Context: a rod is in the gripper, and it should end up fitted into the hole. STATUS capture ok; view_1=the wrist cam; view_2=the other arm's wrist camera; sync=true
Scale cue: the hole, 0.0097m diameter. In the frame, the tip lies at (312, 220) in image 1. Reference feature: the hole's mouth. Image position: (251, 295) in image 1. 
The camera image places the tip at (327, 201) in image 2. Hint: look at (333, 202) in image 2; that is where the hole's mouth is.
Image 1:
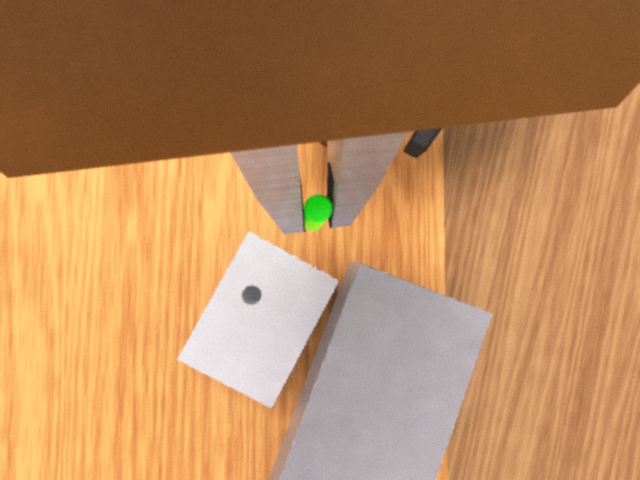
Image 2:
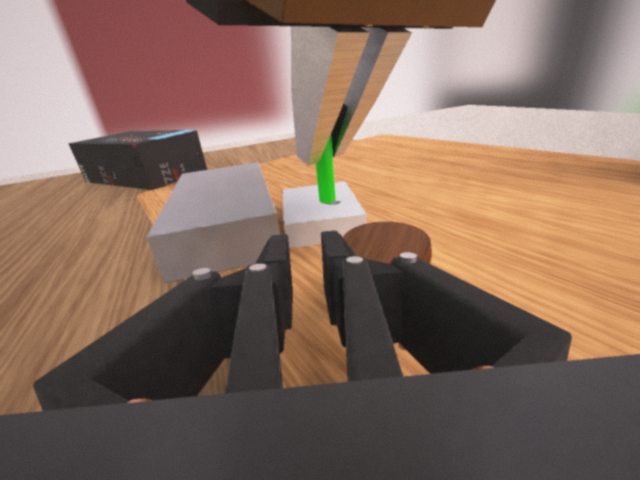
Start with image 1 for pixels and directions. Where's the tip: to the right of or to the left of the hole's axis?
Right

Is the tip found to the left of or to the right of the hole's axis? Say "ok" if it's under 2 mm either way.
Right

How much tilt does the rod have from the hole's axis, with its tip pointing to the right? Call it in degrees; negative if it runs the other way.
0.0

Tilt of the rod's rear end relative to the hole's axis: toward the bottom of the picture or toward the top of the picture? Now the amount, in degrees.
0.0 degrees

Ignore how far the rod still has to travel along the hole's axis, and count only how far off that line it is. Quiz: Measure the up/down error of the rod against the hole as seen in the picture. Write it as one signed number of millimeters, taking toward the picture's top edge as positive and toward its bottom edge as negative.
+36 mm

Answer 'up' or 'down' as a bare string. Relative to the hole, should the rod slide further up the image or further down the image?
down

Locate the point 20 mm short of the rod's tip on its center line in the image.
(314, 216)

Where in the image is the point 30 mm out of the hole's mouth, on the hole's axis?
(241, 304)

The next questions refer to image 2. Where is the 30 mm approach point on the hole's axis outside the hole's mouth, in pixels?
(330, 160)

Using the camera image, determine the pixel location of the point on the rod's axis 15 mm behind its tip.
(325, 174)

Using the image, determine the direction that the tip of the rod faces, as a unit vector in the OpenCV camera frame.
[0.10, 0.88, 0.46]

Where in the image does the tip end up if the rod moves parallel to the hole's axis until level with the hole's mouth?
(330, 231)

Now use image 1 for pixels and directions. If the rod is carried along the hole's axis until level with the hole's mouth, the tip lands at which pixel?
(310, 224)

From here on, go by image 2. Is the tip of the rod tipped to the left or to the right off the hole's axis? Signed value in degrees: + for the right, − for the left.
0.0
